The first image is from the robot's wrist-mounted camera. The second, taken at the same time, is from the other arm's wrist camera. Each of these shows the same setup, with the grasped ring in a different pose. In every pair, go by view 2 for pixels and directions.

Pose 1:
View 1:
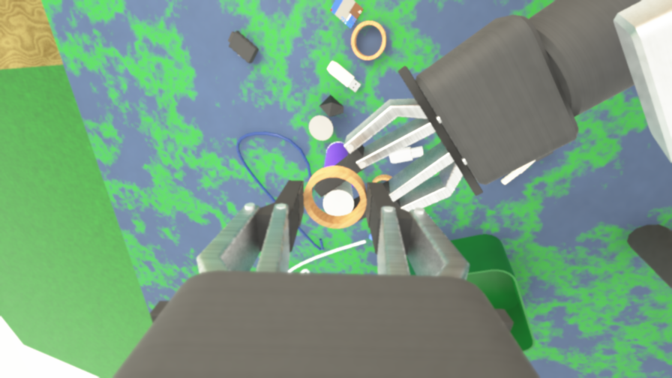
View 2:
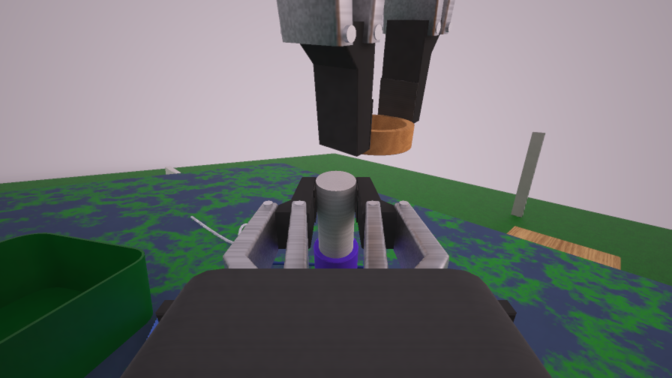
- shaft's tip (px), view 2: (335, 180)
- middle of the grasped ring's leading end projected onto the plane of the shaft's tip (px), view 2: (367, 190)

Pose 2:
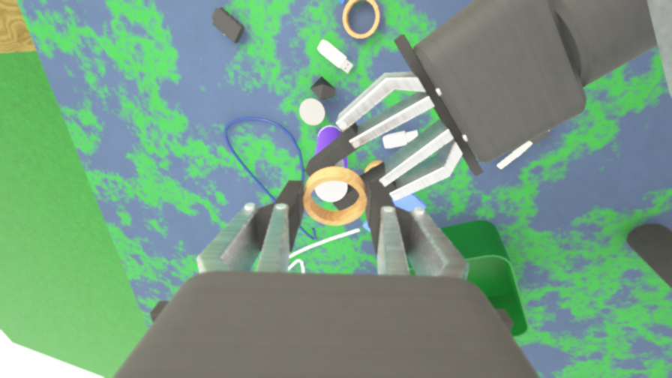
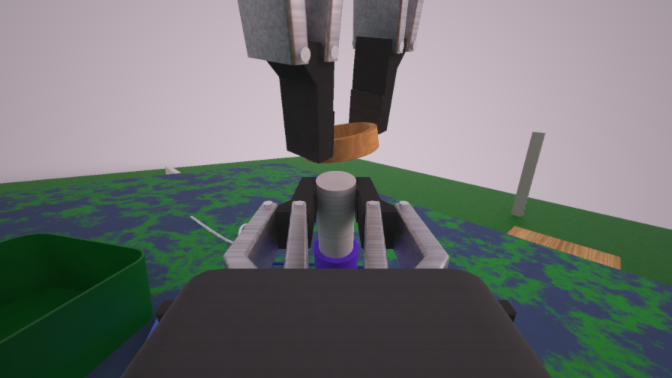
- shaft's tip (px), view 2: (335, 180)
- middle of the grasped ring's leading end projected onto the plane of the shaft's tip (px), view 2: (341, 185)

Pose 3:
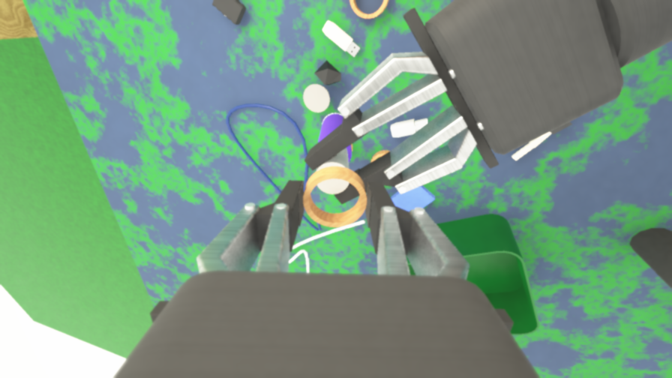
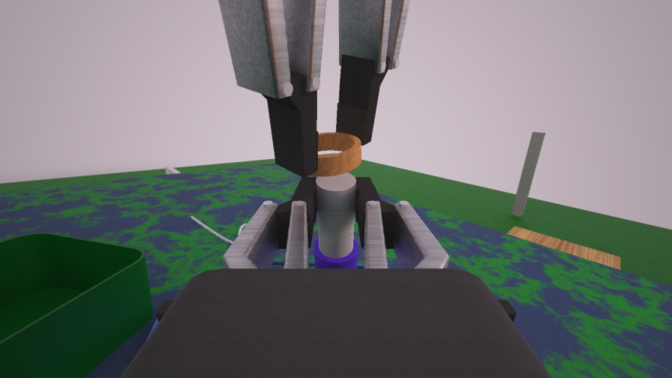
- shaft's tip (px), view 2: (335, 180)
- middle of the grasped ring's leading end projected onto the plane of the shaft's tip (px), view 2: (327, 178)
